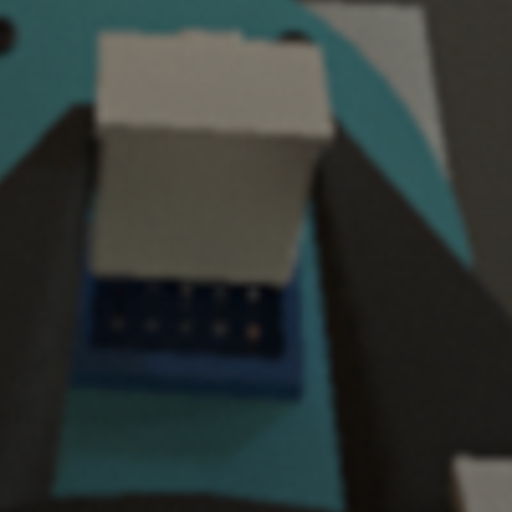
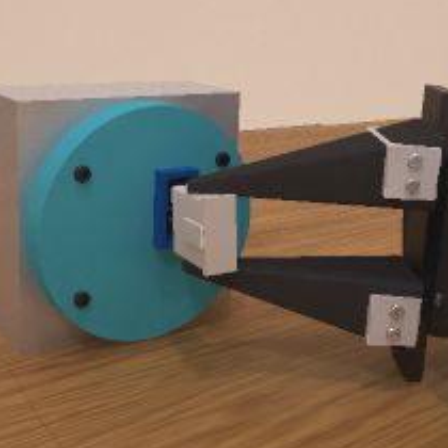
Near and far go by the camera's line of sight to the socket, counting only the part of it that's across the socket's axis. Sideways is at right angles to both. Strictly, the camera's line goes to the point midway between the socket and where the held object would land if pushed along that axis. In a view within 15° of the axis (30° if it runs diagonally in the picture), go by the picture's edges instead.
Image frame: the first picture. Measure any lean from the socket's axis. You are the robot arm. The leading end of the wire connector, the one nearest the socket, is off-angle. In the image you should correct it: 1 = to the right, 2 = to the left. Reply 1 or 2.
1
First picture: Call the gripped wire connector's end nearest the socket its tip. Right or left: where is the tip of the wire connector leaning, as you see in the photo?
left
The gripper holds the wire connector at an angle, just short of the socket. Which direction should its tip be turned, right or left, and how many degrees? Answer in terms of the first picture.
Right, 4 degrees
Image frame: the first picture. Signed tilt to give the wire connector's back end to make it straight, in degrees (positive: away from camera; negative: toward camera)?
-9°
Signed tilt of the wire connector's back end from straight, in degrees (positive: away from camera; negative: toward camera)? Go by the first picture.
+9°
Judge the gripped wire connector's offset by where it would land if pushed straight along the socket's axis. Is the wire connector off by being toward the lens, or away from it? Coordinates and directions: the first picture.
Away from the lens, 3.6 mm.
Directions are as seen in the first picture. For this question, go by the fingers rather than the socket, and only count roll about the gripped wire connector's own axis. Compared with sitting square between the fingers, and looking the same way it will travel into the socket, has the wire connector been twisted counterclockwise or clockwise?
counterclockwise
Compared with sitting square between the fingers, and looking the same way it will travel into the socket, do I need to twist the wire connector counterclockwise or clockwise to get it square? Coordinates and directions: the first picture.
clockwise
